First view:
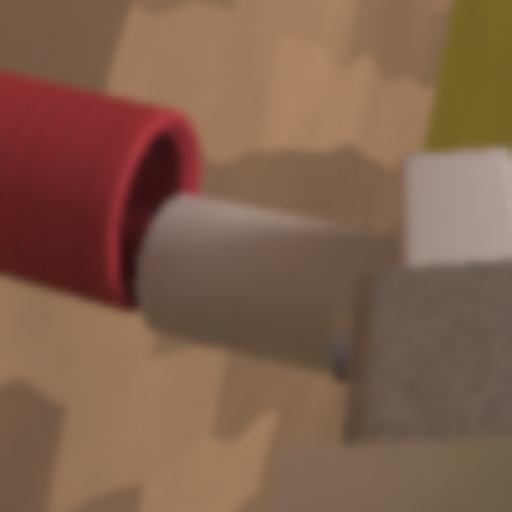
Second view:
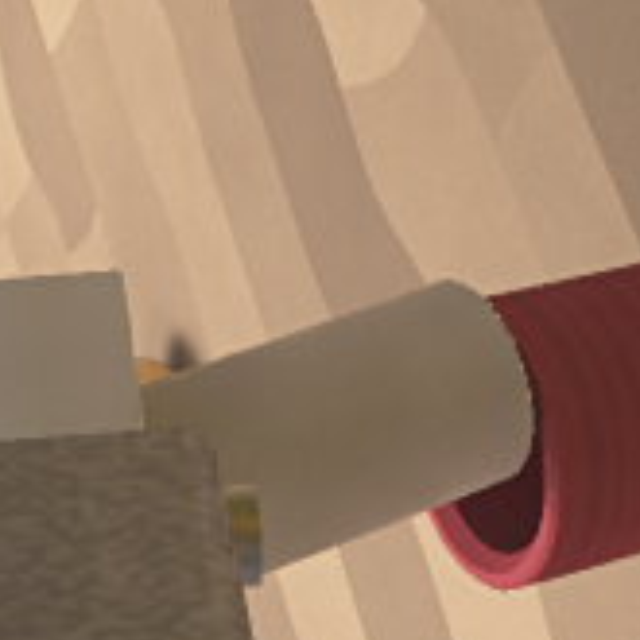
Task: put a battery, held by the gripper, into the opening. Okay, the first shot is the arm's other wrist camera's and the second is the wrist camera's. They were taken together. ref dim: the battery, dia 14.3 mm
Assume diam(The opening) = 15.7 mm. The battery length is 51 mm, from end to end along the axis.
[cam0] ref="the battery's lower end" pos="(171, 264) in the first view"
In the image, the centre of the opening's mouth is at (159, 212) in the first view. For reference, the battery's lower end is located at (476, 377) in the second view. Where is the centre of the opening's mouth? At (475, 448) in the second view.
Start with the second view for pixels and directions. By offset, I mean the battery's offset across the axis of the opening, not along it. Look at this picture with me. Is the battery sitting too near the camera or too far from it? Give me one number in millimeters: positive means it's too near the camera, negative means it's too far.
+4.0 mm
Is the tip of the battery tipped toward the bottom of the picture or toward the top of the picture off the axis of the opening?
Up
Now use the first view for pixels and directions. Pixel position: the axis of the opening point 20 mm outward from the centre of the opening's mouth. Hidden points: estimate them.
(352, 259)
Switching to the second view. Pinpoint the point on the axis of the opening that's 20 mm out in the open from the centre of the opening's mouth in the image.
(215, 509)
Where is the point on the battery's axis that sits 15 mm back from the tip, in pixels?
(286, 449)
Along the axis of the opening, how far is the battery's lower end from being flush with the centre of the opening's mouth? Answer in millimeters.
1.0 mm
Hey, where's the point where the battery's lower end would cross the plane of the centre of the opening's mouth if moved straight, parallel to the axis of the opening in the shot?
(488, 375)
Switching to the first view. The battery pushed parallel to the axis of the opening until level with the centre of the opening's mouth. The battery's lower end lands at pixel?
(162, 261)
